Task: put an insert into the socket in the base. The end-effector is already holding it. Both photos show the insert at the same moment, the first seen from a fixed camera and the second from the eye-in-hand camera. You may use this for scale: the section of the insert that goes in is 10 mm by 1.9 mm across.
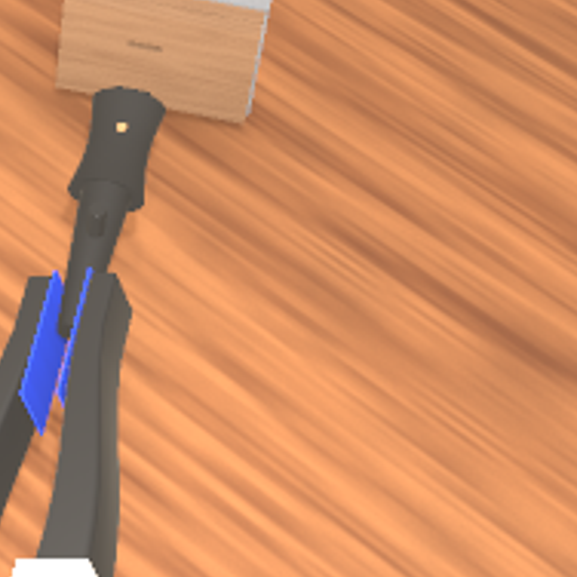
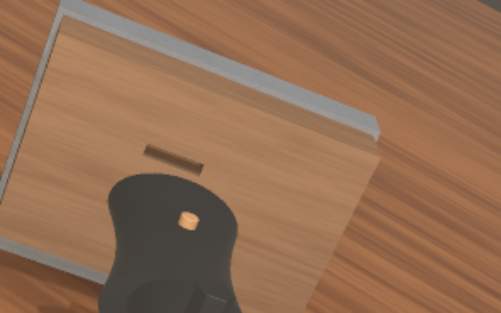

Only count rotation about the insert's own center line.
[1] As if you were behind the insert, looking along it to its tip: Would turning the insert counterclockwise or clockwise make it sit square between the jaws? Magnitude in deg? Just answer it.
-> 21.7° counterclockwise
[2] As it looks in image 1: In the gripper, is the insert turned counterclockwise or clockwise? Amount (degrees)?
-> 21.7° clockwise
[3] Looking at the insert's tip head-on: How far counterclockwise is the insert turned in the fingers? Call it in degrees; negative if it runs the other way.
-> 21.7
